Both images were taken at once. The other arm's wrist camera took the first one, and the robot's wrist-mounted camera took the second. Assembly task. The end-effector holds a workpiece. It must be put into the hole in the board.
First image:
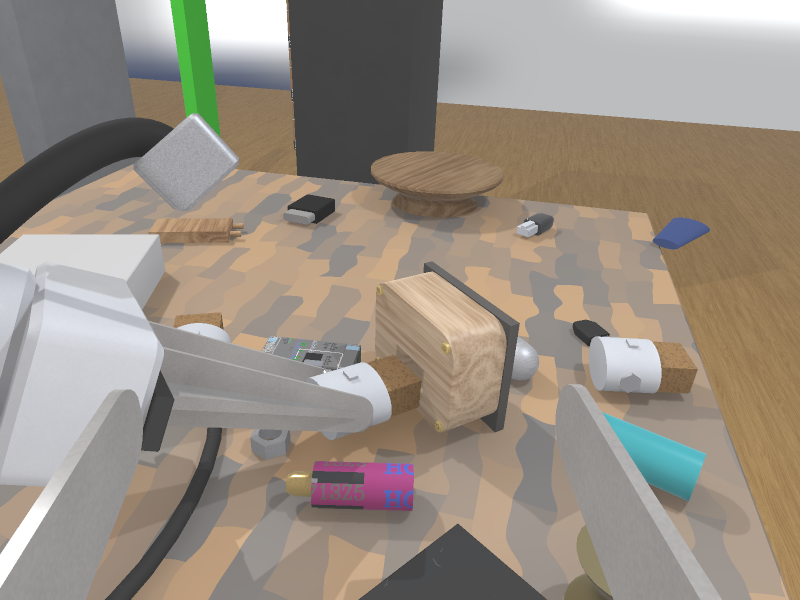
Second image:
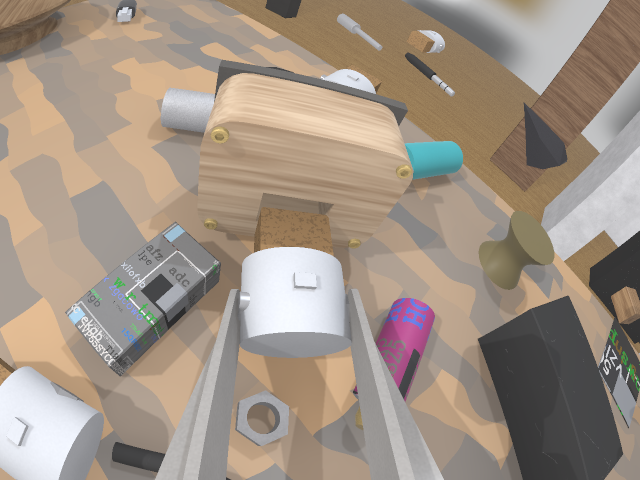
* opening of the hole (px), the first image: (409, 370)
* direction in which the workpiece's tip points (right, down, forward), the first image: [0.85, -0.21, 0.49]
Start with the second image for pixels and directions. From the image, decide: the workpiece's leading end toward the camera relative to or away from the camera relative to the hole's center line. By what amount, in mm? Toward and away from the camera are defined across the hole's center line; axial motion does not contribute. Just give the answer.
5 mm away
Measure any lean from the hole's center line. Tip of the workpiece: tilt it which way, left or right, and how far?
2° to the right
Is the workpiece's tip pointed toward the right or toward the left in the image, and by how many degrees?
Toward the left, 2°
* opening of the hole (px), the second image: (293, 212)
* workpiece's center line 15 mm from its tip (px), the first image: (381, 388)
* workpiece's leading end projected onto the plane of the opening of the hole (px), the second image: (290, 221)
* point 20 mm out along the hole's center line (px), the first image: (373, 382)
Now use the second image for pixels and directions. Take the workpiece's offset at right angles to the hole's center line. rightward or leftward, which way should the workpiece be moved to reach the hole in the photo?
rightward
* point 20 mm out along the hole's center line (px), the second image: (293, 259)
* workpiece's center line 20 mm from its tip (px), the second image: (292, 269)
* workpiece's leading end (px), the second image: (290, 223)
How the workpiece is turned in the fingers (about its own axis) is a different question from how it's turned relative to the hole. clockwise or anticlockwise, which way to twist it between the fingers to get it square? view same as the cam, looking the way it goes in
anticlockwise
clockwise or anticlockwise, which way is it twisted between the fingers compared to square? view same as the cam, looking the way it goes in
clockwise
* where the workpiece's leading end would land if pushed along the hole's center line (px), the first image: (408, 379)
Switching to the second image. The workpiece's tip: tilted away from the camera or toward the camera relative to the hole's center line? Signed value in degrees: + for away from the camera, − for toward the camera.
1
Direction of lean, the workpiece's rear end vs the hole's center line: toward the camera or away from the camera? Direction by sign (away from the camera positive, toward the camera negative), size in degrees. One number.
-1
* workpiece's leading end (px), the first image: (407, 380)
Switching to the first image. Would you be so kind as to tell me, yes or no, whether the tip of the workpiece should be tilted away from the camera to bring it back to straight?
No
